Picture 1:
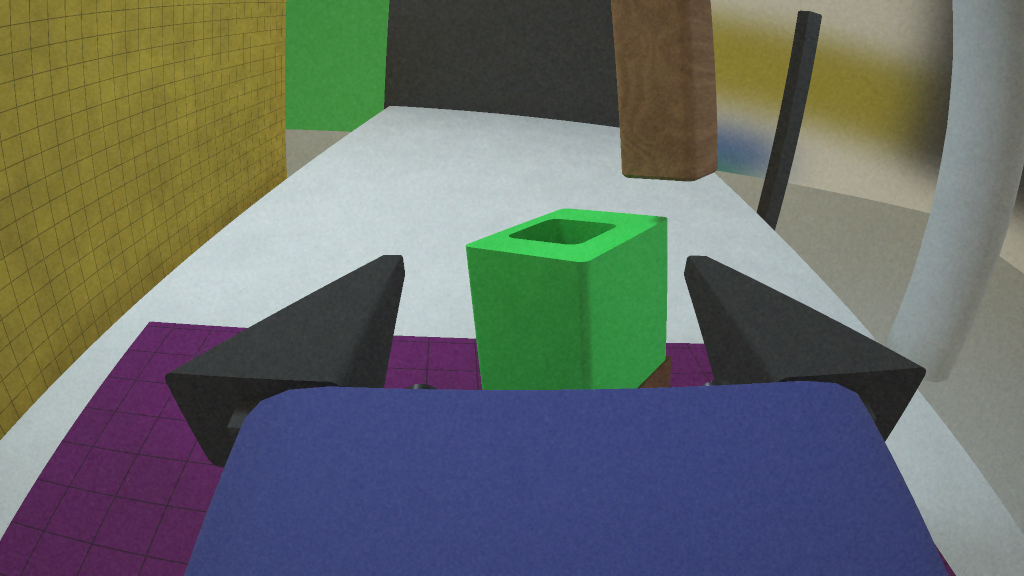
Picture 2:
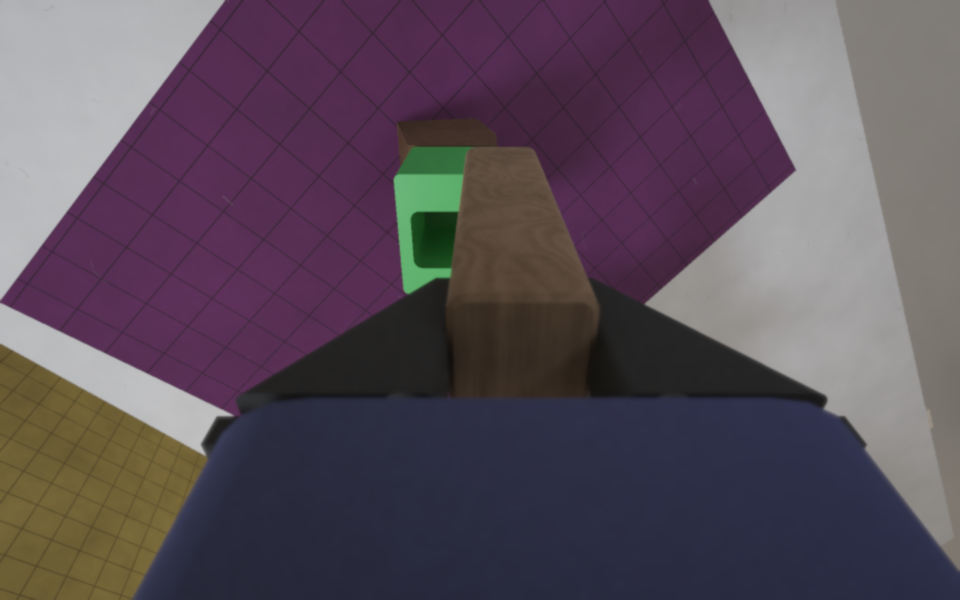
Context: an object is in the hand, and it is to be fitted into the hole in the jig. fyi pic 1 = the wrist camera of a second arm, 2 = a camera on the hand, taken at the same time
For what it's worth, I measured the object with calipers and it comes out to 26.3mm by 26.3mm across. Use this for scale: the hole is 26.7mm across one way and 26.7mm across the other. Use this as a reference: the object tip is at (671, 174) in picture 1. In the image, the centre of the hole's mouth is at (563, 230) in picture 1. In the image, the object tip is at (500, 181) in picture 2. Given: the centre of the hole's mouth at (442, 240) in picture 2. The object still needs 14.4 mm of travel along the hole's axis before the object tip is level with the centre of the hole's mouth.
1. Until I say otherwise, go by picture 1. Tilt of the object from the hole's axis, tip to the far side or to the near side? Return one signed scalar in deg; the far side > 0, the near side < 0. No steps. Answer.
0
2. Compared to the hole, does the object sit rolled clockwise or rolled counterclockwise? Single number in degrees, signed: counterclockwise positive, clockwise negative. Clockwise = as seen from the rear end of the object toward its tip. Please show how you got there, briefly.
Across its tip, its midline runs from (638, 172) to (705, 176)
Matched to the hole, that would run from (638, 172) to (705, 176)
So it's rolled about 0°
Answer: 0
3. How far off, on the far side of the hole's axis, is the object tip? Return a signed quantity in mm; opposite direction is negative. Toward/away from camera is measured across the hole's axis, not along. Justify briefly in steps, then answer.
Picture 1: tip at (671, 174), hole at (563, 230)
Picture 2: tip at (500, 181), hole at (442, 240)
Let g be the gap along the axis, d the offset away from picture 1's camera, and s the offset to the right in picture 1
s ≈ 35.4 mm
In picture 1 it looks 16.7 mm out along the axis: 0.97 g + 0.24 d - 0.03 s = 16.7
In picture 2 it looks -26.1 mm out along the axis: 0.38 g - 0.71 d - 0.59 s = -26.1
Solving: g = 14.6 mm, d = 15.1 mm
Answer: 15.1
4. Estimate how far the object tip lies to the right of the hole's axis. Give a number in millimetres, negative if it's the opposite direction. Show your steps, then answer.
Tip at (671, 174), hole at (563, 230)
Gap along the axis ≈ 14.4 mm
Pushed straight in, it lands at (671, 216)
Its miss has a component of 109.3 px right
Scale that way ≈ 3.09 px/mm
Offset = 109.3 / 3.09 = 35.4 mm
Answer: 35.4
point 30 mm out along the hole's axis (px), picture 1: (556, 134)
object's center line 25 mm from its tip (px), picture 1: (668, 98)
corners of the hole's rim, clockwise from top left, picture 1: (503, 237), (552, 218), (620, 224), (576, 245)
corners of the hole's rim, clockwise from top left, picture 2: (409, 211), (472, 211), (473, 268), (414, 268)
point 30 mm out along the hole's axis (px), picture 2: (437, 270)
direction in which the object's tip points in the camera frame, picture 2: [0.00, -0.50, 0.87]
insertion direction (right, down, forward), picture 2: [0.00, -0.50, 0.87]
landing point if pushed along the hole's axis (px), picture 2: (499, 171)
